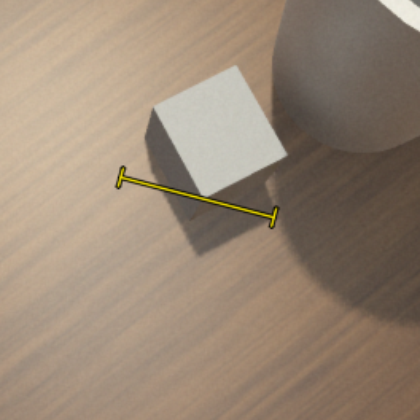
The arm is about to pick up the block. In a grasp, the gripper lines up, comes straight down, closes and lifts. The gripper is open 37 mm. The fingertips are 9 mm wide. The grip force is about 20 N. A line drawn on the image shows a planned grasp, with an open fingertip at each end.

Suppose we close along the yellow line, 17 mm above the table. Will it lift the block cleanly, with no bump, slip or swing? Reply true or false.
false
